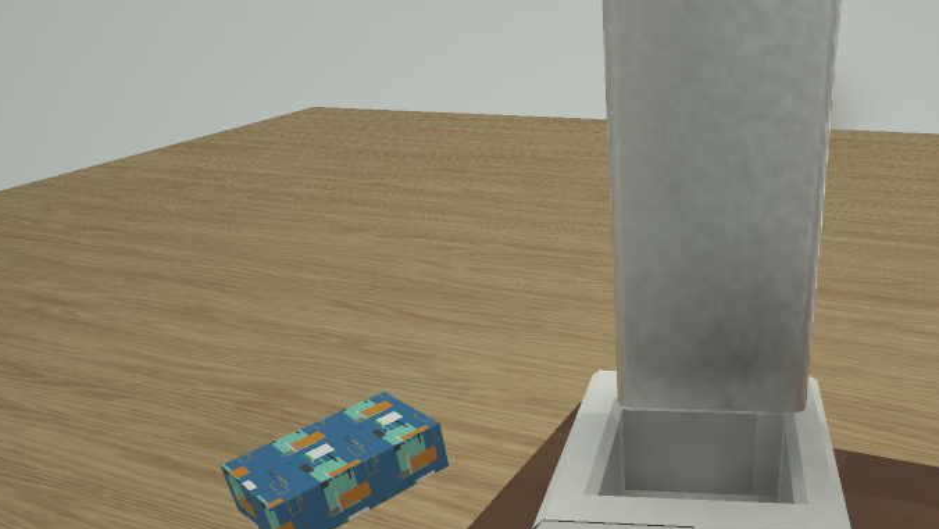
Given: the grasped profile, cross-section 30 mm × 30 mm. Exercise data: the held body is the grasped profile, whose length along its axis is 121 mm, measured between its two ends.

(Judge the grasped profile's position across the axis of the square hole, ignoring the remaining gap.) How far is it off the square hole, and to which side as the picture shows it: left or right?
2 mm to the right
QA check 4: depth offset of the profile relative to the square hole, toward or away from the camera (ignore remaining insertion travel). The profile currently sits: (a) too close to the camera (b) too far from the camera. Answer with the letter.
b
